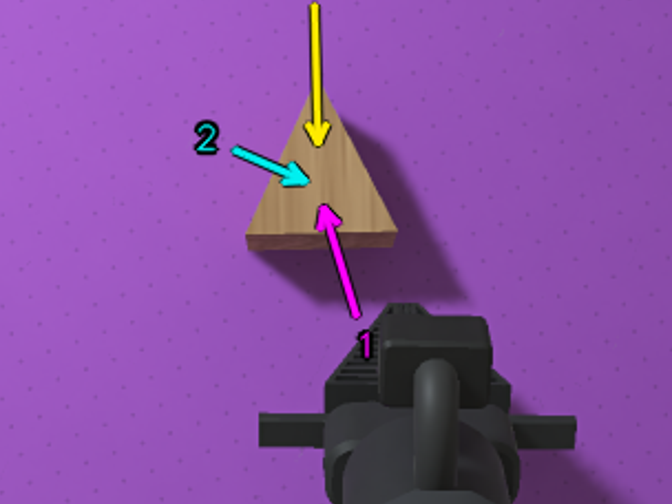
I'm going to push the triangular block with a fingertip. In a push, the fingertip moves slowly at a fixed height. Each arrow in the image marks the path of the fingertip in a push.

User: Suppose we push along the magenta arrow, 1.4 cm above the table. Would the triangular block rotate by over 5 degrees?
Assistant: No.
